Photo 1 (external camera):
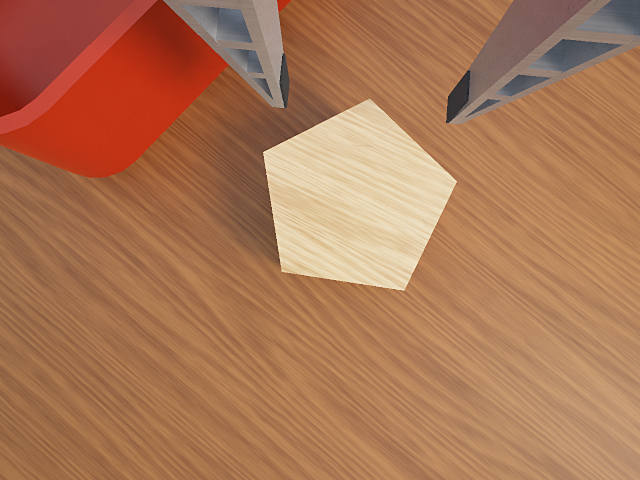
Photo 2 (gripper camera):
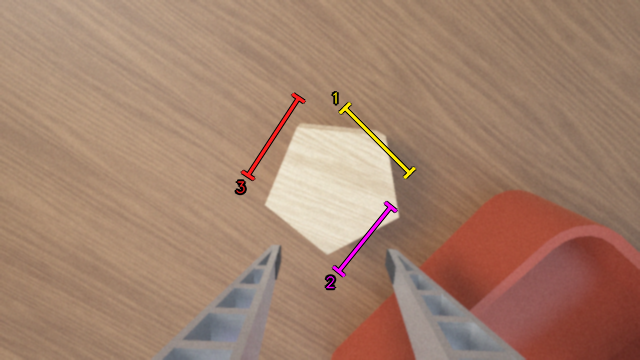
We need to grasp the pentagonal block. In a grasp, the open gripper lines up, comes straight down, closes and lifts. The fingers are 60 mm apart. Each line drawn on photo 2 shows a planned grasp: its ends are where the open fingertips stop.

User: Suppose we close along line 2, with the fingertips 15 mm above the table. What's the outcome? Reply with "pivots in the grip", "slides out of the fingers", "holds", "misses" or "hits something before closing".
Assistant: hits something before closing
